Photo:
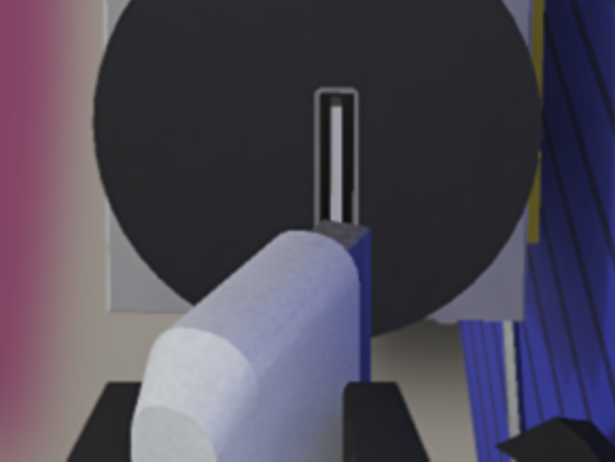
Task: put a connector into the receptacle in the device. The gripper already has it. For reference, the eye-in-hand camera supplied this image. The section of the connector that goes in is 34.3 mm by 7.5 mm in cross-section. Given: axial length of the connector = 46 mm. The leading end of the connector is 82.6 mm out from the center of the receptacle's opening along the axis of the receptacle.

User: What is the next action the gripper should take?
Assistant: Tilt the connector's tail end 24 degrees right, pivoting on its leading end. Then guide it straight in.
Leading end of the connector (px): (347, 336)
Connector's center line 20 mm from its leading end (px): (287, 410)
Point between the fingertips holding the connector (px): (251, 432)
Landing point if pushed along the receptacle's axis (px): (336, 166)
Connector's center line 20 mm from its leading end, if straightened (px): (352, 413)
